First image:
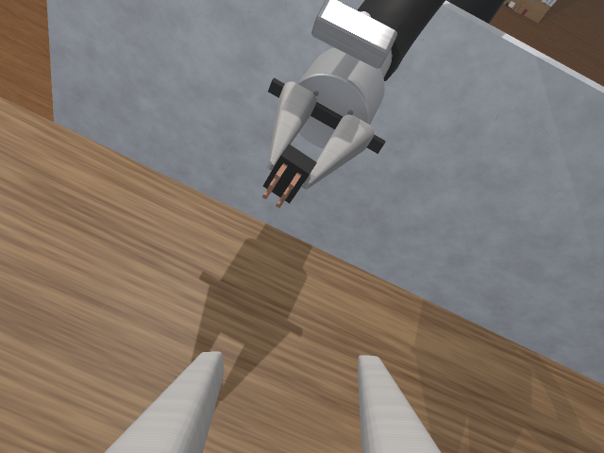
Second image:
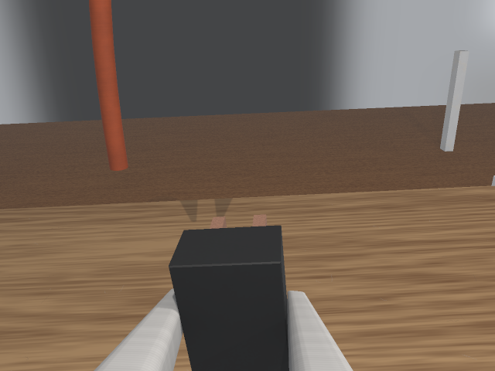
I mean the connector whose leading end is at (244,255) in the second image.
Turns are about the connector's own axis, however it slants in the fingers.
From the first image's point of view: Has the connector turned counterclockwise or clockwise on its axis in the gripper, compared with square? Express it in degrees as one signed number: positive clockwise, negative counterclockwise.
5

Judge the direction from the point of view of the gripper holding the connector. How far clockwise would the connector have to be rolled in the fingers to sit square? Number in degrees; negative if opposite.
5
